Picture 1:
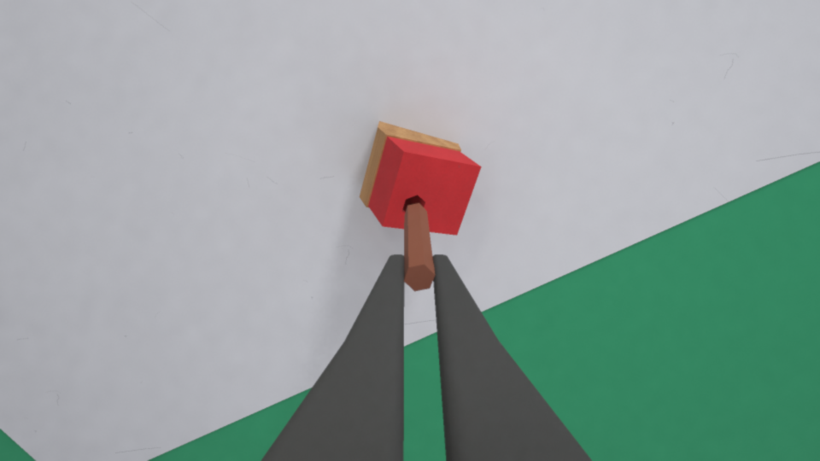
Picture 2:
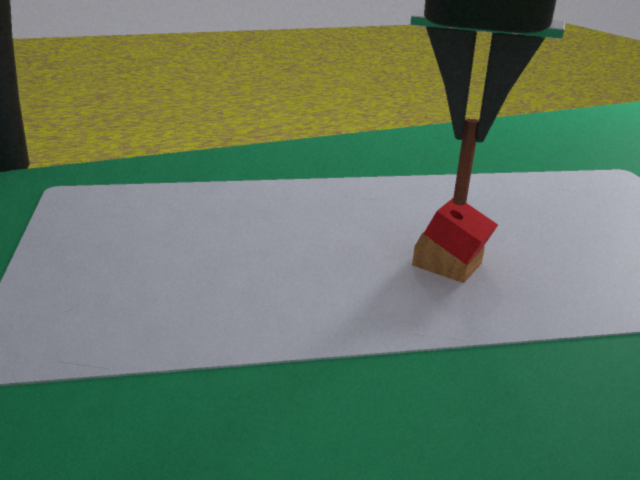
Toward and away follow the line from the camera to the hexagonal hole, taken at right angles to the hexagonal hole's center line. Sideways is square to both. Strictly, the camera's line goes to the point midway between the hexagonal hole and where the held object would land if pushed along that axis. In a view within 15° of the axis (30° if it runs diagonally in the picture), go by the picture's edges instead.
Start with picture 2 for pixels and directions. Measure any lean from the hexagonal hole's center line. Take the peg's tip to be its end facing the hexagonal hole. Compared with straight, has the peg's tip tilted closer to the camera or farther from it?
Closer to the camera.

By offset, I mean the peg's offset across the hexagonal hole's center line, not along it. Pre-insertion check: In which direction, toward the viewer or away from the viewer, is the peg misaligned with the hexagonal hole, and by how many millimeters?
Away from the viewer, 1 mm

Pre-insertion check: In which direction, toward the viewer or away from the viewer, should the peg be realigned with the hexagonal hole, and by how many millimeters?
Toward the viewer, 1 mm

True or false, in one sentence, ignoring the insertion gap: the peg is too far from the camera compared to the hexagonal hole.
True, it is too far from the camera.

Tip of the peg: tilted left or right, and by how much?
Right by 21°

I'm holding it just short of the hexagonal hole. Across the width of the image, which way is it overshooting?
To the left.
